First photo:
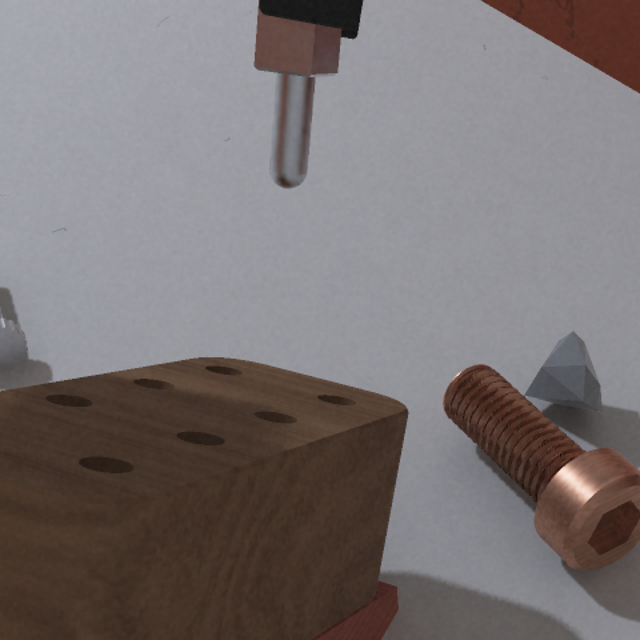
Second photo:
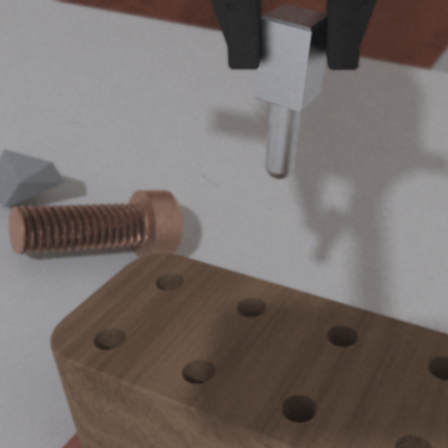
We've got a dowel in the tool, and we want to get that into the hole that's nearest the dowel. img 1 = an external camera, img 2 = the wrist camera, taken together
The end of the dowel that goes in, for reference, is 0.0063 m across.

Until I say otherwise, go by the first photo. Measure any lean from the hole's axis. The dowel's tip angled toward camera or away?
away

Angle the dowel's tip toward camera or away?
toward

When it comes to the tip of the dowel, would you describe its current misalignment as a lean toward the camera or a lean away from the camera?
Away

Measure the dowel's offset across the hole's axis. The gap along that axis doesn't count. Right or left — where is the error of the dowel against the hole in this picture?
Left

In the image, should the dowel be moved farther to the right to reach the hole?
Yes

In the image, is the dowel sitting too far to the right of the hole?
No

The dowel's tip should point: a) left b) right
a

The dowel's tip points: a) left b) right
b

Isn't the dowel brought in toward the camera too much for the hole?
Yes
